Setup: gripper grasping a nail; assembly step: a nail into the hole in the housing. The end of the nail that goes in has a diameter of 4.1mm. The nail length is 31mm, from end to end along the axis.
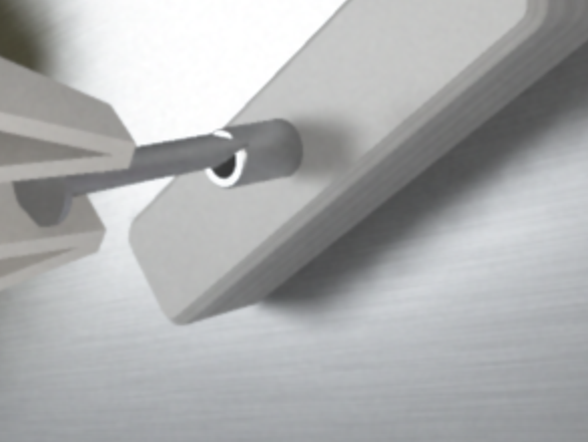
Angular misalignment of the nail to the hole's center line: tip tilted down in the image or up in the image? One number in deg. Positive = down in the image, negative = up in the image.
-0.7
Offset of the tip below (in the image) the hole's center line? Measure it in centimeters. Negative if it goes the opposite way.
-0.1
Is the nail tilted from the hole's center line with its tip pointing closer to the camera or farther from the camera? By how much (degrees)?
Farther, 1.3 degrees
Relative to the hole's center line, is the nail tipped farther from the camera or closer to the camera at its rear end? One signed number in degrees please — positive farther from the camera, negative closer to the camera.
-1.3
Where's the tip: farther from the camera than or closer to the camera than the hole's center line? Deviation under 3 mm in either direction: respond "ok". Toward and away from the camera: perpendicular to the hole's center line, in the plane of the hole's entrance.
Closer
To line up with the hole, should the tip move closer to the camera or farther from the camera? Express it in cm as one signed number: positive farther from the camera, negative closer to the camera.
0.6
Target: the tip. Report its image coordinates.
[247, 143]
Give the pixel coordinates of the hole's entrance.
[222, 158]
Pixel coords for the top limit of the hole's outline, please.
[218, 137]
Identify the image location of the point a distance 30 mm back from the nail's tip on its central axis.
[47, 182]
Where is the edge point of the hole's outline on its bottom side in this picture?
[225, 179]
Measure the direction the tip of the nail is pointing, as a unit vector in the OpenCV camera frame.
[0.77, -0.15, 0.62]
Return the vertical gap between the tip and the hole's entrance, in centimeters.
0.1 cm
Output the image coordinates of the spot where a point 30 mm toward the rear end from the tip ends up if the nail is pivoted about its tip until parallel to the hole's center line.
[43, 179]
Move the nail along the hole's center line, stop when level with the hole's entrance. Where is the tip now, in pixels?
[254, 142]
